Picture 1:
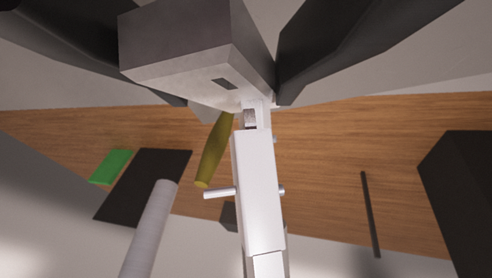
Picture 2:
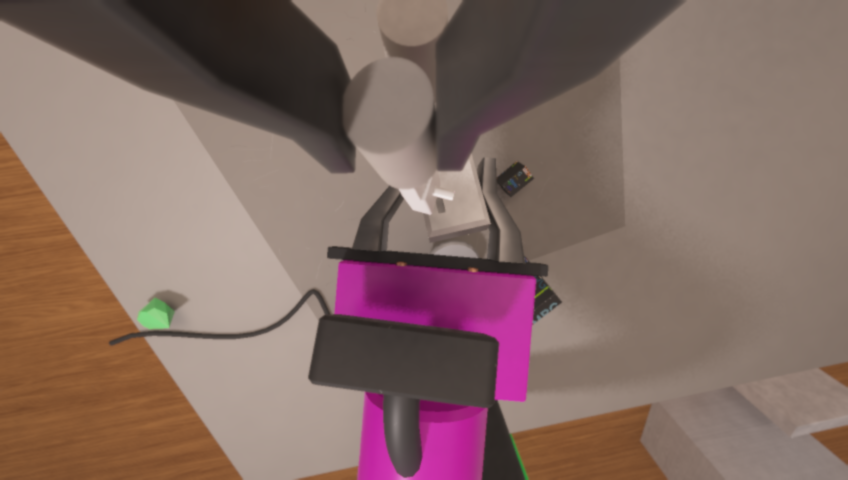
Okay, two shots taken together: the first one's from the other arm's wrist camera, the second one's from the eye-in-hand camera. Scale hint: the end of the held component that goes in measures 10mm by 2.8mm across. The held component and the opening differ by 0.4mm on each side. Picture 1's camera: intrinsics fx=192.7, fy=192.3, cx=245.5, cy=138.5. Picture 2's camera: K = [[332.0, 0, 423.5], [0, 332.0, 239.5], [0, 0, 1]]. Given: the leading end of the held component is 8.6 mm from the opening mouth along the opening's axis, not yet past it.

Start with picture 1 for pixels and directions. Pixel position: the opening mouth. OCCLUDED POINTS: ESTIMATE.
(225, 84)
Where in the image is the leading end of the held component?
(245, 113)
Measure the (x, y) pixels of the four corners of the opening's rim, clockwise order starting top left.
(210, 79), (222, 77), (239, 88), (228, 90)
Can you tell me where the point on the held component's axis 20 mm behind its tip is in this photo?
(253, 190)
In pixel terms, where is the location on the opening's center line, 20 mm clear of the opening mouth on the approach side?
(230, 157)
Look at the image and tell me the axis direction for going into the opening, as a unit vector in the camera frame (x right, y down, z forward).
[-0.06, -1.00, 0.03]
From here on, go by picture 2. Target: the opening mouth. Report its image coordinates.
(439, 202)
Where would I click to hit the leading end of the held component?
(427, 199)
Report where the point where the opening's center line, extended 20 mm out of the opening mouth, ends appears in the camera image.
(439, 187)
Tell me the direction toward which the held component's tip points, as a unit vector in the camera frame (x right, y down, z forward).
[0.11, 0.11, 0.99]
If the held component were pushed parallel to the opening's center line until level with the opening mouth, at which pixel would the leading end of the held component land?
(428, 204)
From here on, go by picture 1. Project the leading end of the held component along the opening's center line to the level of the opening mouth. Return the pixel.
(243, 81)
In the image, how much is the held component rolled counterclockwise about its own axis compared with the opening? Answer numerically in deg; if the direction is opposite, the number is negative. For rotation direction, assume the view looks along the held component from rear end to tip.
-29
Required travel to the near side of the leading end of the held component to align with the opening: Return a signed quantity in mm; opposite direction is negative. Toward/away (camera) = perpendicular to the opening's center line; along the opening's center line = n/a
-2.0
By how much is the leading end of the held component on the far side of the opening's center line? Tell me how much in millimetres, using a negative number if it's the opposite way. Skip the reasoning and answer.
-2.0
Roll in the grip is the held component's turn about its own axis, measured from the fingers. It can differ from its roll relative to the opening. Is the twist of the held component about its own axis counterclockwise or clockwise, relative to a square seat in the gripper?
Clockwise
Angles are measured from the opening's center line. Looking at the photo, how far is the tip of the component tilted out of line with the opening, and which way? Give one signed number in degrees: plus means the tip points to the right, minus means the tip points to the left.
-2°
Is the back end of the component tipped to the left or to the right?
right
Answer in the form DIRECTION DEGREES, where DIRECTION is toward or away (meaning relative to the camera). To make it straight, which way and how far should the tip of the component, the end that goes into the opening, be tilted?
toward 5
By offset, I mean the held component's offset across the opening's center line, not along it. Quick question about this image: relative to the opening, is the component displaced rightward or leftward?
It's displaced rightward.
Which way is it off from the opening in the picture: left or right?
Right
